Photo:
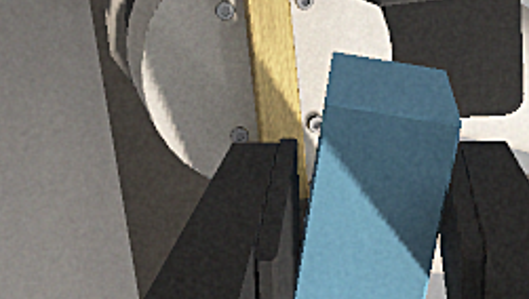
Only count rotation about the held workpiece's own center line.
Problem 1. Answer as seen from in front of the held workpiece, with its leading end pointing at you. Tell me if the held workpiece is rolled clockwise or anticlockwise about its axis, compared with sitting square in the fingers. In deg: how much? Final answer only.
Anticlockwise, 10 deg
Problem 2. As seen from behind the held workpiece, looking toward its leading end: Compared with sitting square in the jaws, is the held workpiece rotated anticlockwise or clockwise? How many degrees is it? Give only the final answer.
Clockwise, 10 deg
